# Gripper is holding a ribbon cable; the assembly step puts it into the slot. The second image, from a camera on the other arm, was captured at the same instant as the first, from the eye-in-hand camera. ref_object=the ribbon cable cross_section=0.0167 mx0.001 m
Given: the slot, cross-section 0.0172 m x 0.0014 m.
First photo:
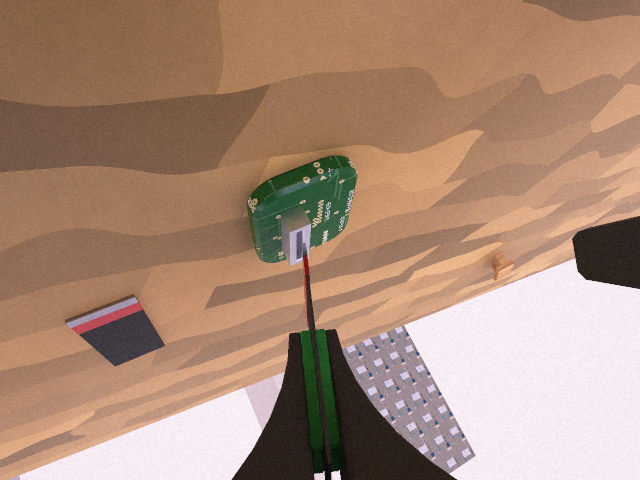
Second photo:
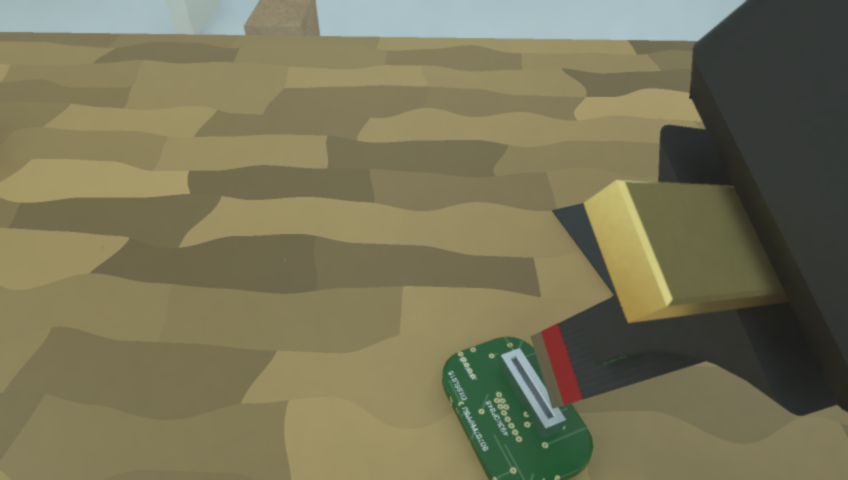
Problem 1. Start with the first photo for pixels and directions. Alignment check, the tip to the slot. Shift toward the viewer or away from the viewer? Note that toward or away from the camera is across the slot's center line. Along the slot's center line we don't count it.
away

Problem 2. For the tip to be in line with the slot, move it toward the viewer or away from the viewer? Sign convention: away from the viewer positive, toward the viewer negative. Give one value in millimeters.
1.0

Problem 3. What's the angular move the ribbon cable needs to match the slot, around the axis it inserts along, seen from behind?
3.5 degrees counterclockwise

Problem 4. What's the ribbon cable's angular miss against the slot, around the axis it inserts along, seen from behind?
3.5 degrees clockwise

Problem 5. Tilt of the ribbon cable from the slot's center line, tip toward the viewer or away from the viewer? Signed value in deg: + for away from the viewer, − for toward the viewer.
29.3

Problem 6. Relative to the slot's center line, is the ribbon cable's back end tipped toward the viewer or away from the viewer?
toward

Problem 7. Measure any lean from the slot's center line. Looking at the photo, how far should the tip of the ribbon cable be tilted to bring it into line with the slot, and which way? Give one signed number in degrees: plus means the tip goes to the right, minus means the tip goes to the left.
-13.7°

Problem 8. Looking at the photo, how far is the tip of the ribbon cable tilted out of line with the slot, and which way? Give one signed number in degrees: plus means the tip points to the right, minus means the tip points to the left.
13.7°
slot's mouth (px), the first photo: [299, 246]
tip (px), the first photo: [304, 269]
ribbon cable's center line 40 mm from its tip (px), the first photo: [323, 429]
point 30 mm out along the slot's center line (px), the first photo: [357, 361]
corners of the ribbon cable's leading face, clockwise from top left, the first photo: [301, 243], [305, 243], [308, 294], [304, 294]
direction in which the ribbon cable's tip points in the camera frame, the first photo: [-0.10, -0.65, 0.75]
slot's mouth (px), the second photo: [531, 385]
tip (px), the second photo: [542, 371]
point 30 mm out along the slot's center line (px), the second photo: [550, 304]
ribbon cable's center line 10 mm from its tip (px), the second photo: [571, 360]
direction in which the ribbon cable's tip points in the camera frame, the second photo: [-0.45, 0.43, 0.78]
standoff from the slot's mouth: 6.1 mm
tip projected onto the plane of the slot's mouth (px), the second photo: [539, 386]
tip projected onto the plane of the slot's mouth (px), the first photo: [294, 248]

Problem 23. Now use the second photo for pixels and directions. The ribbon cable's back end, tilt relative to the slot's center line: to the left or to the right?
right

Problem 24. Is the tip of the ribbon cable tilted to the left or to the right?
The tip is tilted to the left.
